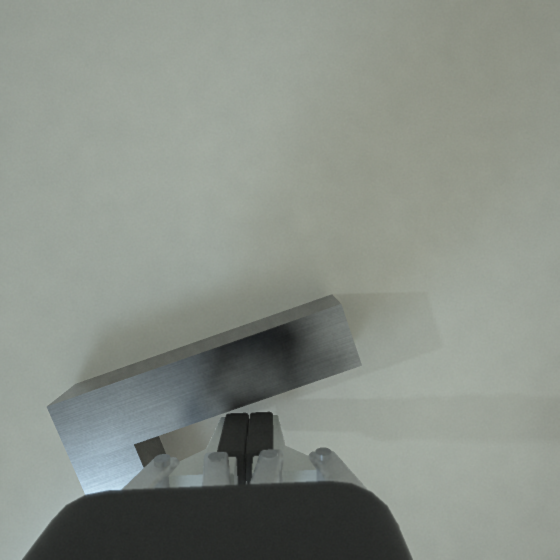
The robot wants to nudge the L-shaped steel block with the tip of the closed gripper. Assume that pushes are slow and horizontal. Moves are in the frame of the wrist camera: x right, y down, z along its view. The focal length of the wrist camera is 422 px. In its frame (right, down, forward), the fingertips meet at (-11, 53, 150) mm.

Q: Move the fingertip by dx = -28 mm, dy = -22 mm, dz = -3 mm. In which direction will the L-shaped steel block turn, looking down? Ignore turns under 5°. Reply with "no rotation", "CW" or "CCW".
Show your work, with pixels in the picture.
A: The push goes from (249, 428) to (170, 367).
In the picture, it goes mostly left.
The center of mass is at (186, 412).
The push's line passes above the center of mass.
Pushing left, above the center of mass, turns it counterclockwise.
Answer: CCW
